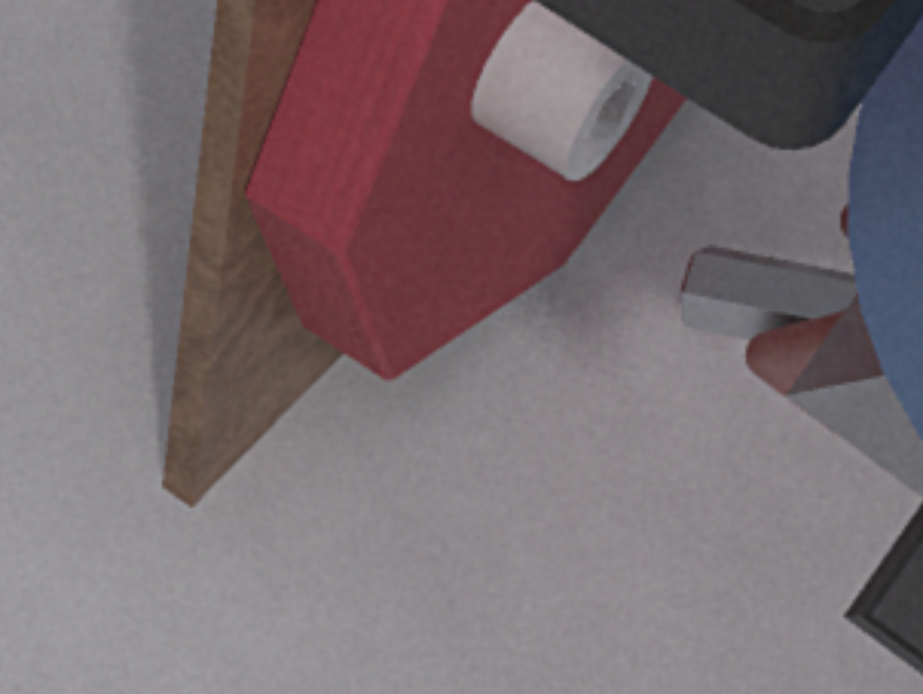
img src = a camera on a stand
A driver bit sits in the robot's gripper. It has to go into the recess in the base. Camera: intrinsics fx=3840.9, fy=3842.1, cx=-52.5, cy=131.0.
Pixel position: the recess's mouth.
(611, 114)
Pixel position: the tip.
(692, 284)
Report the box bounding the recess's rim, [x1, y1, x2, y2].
[586, 76, 636, 151]
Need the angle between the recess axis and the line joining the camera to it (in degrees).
74°
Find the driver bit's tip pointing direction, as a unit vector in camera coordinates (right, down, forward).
[-0.87, -0.18, 0.47]
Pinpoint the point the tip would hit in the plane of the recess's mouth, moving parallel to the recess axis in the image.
(560, 202)
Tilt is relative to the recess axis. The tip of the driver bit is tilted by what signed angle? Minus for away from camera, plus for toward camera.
-4°
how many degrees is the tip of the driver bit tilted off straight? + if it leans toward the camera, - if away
-4°
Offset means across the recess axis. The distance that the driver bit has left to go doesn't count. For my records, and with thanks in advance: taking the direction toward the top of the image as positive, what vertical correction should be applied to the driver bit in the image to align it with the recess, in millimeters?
+11 mm
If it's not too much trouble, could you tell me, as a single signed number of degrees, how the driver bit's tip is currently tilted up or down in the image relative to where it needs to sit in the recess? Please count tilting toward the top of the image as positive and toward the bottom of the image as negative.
-20°
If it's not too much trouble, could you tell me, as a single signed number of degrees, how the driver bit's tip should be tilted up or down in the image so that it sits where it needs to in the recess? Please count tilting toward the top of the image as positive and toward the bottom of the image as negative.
+20°
